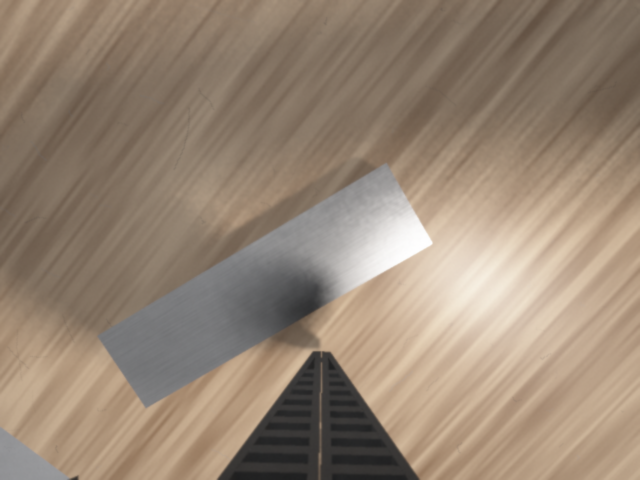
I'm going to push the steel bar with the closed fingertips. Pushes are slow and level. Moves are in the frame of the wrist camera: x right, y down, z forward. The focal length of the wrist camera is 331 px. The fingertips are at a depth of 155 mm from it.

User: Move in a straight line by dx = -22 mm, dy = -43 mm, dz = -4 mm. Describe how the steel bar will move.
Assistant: It slides, and turns counterclockwise by about 15° (seen from above).

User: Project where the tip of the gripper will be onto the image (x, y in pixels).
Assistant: [274, 264]

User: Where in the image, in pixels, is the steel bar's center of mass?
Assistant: [265, 285]
